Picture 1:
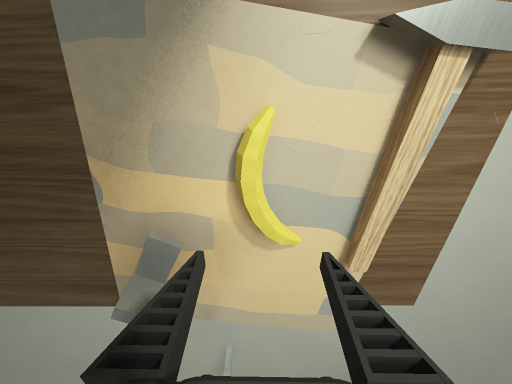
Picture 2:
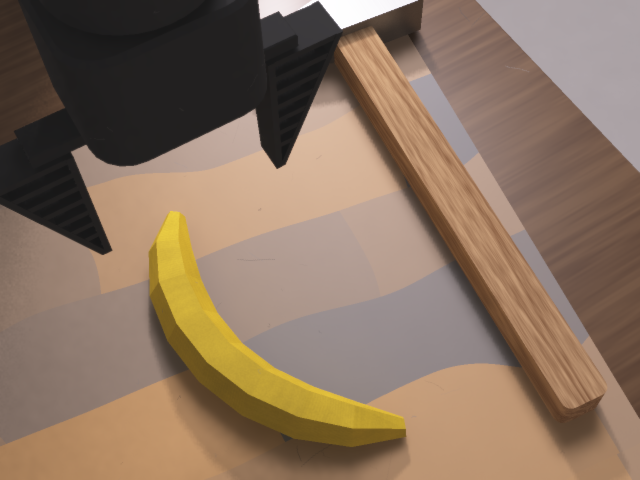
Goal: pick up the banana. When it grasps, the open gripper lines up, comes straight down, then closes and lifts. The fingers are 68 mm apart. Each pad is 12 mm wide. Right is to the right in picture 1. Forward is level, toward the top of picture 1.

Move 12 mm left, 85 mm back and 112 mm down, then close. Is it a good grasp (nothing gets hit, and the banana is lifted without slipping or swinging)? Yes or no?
No

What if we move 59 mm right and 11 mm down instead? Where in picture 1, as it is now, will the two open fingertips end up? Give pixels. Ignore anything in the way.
[302, 246] and [411, 247]

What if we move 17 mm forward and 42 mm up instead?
[177, 306] and [351, 308]

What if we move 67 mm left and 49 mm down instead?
[132, 210] and [219, 211]
